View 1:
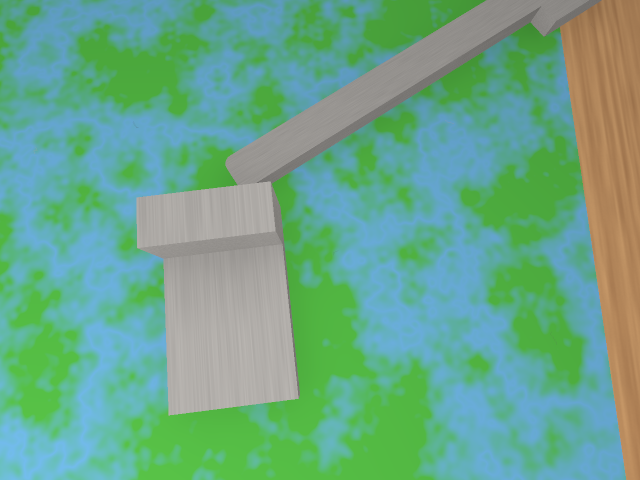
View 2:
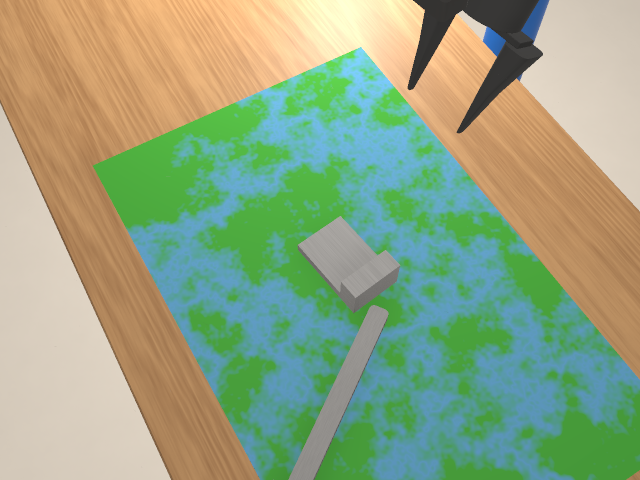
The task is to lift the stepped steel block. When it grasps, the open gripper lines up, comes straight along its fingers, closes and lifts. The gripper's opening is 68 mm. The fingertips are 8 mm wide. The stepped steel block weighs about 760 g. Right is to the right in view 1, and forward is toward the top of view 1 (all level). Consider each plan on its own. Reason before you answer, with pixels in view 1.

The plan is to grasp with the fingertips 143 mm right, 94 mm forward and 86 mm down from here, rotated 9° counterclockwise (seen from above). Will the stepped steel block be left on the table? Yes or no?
Open fingertips: [232, 115] and [272, 261]
Their height above the table: 44 mm
Way in: clear.
Between the pads: nothing. They close 5 mm short of it.
Answer: Yes

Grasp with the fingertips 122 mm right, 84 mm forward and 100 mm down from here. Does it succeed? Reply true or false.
Open fingertips: [205, 148] and [216, 291]
Their height above the table: 29 mm
Way in: clear.
The fingers overlap it by 11 mm from their tips.
Width at the pads: 22 mm
Once gripped, the pads press on it head-on.
Weight: about 760 g
Center of mass: [223, 273]
The pads can hold that.
Answer: true

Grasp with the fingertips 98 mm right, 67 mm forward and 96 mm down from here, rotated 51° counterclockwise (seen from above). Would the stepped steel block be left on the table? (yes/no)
Open fingertips: [89, 213] and [214, 293]
Their height above the table: 33 mm
Way in: clear.
The fingers overlap it by 4 mm from their tips.
They meet a corner or a slope.
That's too steep for friction to hold.
Answer: yes

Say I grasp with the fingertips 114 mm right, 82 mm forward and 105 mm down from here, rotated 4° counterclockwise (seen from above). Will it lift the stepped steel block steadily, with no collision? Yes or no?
Open fingertips: [185, 157] and [205, 295]
Their height above the table: 24 mm
Way in: clear.
The fingers overlap it by 16 mm from their tips.
Width at the pads: 23 mm
Once gripped, the pads press on it about 5° from head-on.
Weight: about 760 g
Center of mass: [223, 273]
The pads can hold that.
Answer: Yes

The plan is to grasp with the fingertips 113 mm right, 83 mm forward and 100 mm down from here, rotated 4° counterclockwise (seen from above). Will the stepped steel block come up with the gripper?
Open fingertips: [180, 152] and [200, 293]
Their height above the table: 29 mm
Way in: clear.
The fingers overlap it by 11 mm from their tips.
Width at the pads: 23 mm
Once gripped, the pads press on it about 5° from head-on.
Weight: about 760 g
Center of mass: [223, 273]
The pads can hold that.
Answer: Yes.

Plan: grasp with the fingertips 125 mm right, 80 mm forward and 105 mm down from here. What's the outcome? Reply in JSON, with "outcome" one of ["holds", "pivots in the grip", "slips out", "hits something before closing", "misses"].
Open fingertips: [214, 162] and [226, 302]
Their height above the table: 24 mm
Way in: clear.
The fingers overlap it by 17 mm from their tips.
Width at the pads: 22 mm
Once gripped, the pads press on it head-on.
Weight: about 760 g
Center of mass: [223, 273]
The pads can hold that.
Answer: {"outcome": "holds"}
